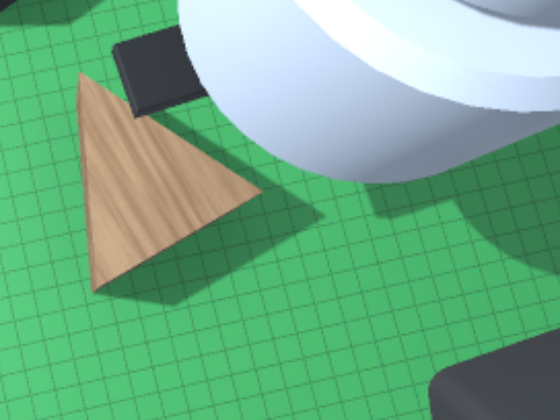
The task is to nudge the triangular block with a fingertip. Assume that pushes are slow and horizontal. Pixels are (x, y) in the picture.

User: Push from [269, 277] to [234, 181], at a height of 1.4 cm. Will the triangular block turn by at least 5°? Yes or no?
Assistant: Yes

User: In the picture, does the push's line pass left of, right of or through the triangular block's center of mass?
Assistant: Right of it

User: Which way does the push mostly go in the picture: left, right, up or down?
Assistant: up
